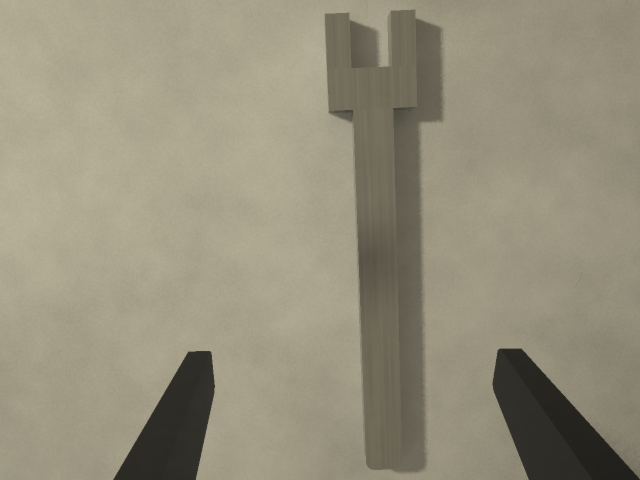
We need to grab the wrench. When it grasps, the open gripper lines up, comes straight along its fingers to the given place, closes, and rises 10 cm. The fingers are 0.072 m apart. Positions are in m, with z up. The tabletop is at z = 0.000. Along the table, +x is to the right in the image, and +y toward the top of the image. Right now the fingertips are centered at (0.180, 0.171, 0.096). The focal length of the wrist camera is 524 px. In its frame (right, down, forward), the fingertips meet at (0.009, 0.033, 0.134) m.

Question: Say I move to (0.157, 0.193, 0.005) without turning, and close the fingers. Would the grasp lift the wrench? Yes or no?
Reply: No

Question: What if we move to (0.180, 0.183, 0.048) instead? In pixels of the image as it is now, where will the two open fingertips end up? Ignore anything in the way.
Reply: (238, 281) and (448, 279)

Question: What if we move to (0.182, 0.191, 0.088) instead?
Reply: (222, 286) and (493, 284)

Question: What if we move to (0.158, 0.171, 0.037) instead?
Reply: (184, 306) and (381, 305)

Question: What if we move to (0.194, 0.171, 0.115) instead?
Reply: (262, 401) and (587, 398)
